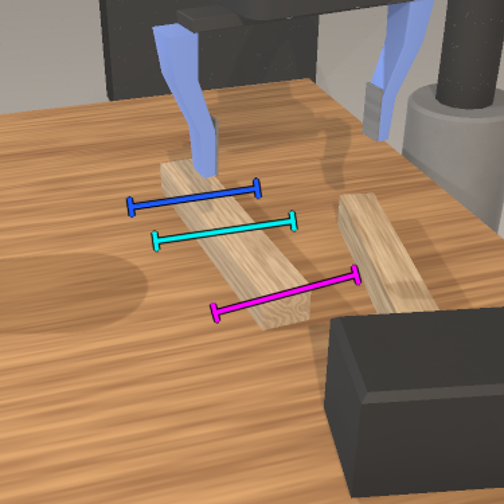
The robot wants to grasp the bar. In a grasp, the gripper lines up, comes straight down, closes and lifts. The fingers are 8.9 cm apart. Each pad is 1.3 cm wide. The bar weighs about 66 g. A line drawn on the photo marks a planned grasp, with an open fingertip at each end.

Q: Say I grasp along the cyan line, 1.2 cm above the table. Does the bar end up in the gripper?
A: Yes
